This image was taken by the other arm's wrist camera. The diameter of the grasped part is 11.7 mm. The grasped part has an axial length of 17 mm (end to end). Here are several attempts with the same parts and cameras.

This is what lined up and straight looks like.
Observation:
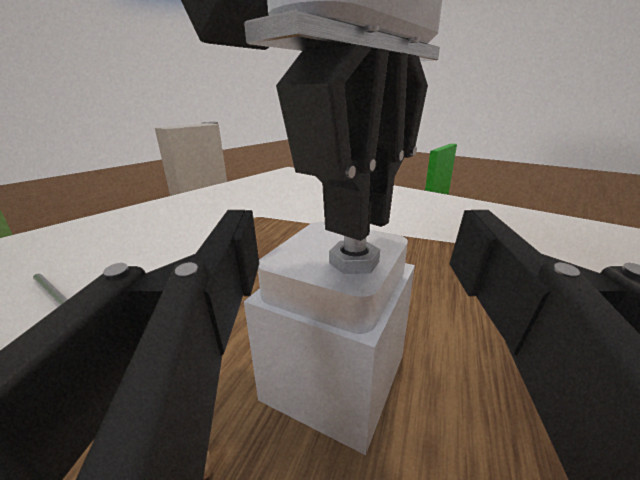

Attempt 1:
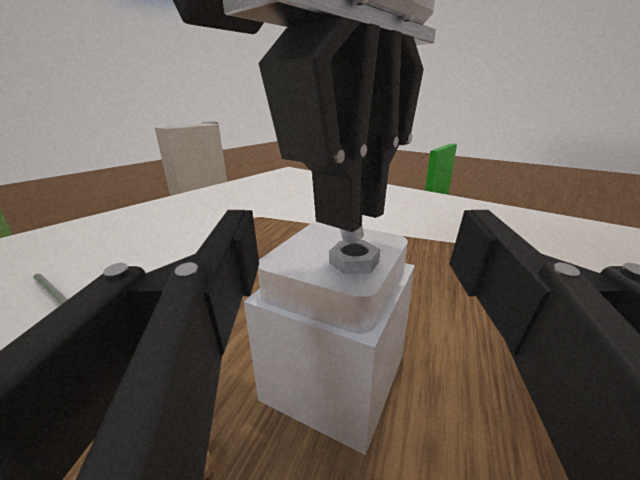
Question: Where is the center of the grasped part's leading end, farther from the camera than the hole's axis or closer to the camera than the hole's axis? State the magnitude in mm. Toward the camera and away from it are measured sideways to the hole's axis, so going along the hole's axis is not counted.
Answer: closer, 1.0 mm
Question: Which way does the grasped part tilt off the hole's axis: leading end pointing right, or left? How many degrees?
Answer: right, 9.9°
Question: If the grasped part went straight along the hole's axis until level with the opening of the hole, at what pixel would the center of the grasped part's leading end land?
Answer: (352, 250)
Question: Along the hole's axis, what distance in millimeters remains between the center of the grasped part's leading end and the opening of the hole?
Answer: 8.9 mm

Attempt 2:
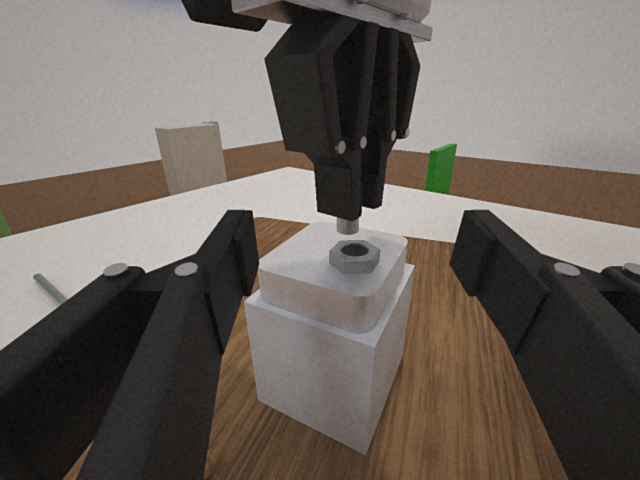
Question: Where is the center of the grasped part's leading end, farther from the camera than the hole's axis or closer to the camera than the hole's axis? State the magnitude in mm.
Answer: farther, 2.3 mm
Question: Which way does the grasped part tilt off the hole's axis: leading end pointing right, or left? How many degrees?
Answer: 0.0°
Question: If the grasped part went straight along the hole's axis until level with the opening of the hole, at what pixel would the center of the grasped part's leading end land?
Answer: (347, 247)
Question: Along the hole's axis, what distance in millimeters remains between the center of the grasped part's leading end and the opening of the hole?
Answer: 9.9 mm

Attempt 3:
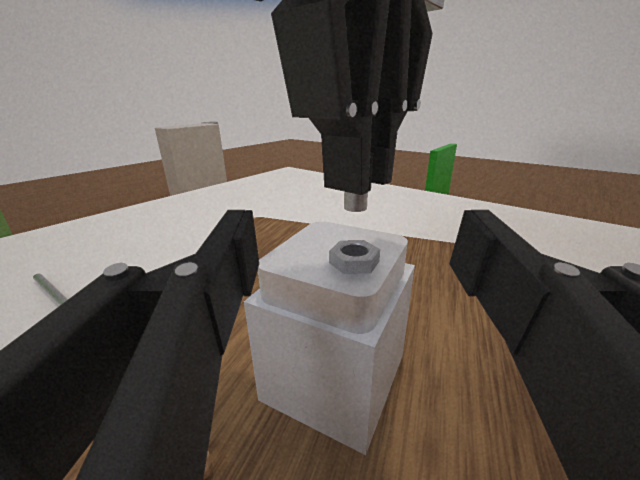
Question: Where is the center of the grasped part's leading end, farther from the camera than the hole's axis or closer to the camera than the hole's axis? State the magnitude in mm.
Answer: farther, 1.6 mm
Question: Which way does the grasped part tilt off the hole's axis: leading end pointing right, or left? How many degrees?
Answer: 0.0°
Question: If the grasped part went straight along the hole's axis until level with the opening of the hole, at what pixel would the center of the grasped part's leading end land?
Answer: (353, 248)
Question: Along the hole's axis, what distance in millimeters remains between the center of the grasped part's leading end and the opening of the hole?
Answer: 22.7 mm

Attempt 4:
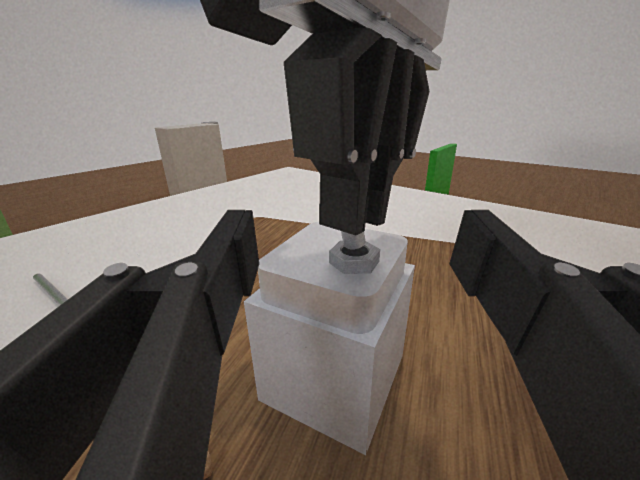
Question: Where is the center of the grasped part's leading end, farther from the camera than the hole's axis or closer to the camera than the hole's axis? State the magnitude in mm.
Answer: closer, 0.7 mm
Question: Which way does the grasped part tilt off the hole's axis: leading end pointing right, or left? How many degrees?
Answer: right, 9.6°
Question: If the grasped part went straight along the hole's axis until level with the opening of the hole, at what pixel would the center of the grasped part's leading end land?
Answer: (354, 250)
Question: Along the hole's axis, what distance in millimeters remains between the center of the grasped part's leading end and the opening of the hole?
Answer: 4.6 mm

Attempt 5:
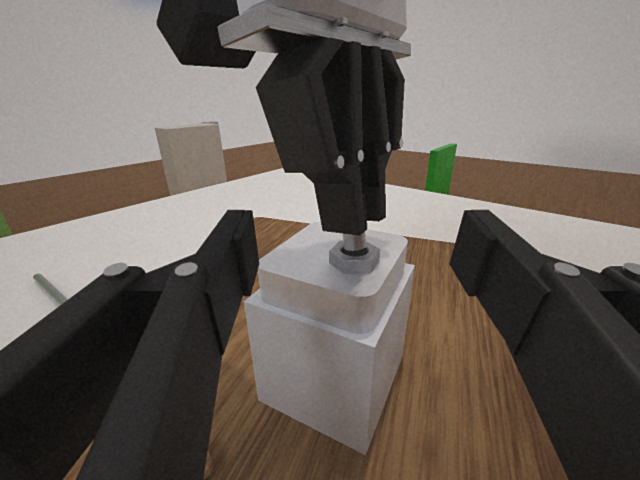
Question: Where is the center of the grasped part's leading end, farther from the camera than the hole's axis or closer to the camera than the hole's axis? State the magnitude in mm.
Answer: closer, 2.6 mm
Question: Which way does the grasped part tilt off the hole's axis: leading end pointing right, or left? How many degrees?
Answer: right, 7.1°
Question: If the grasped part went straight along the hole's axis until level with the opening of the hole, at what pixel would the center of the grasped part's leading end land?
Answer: (354, 251)
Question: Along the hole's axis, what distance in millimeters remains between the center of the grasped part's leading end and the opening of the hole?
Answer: 3.2 mm

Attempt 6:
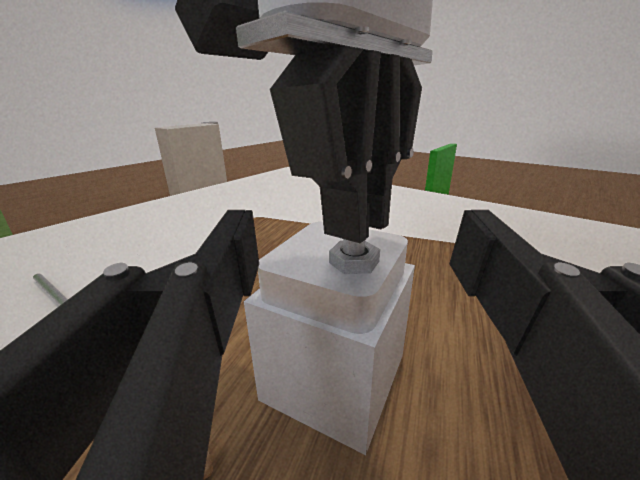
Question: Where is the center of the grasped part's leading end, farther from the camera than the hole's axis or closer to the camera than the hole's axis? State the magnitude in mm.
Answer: closer, 1.5 mm
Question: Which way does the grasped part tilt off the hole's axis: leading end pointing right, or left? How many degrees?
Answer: left, 2.0°
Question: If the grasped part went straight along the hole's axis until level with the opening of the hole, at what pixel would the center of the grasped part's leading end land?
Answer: (353, 250)
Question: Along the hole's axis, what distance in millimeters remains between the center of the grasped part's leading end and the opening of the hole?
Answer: 0.5 mm

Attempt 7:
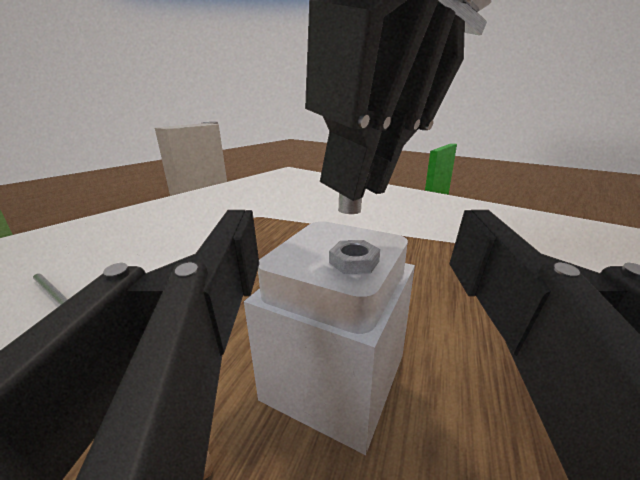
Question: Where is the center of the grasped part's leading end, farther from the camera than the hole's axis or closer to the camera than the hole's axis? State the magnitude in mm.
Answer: farther, 2.0 mm
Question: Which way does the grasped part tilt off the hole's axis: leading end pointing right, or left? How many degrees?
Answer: left, 1.7°
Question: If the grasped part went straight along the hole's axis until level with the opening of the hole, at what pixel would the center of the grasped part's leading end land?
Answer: (348, 247)
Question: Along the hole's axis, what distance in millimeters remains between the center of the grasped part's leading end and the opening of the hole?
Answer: 21.0 mm
